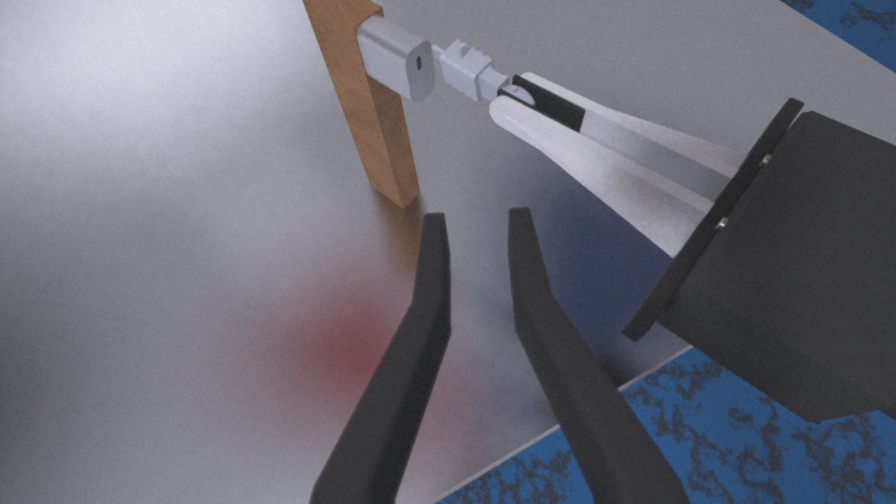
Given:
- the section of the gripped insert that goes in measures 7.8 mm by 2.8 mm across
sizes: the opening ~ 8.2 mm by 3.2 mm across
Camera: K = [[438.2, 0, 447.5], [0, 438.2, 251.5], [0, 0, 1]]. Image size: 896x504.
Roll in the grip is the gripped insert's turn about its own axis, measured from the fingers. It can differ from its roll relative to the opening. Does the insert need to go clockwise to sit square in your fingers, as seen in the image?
Yes
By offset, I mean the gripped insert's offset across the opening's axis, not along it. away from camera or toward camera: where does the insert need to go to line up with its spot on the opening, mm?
toward camera, 3 mm
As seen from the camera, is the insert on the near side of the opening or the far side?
far
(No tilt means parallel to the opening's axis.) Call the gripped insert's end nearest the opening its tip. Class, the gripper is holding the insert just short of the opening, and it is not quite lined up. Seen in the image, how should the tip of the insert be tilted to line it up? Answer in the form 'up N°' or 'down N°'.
down 2°
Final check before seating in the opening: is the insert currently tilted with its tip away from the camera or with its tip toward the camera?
It is tilted with its tip 2° away from the camera.
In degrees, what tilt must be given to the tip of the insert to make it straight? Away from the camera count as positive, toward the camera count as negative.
-2°
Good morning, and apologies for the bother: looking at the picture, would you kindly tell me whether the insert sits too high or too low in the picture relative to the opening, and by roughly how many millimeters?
Too high, by 9 mm
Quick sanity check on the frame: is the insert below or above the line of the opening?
Above
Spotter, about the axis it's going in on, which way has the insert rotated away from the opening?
Counterclockwise
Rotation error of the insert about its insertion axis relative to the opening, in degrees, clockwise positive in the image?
-9
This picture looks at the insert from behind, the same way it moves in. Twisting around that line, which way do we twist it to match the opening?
Clockwise.
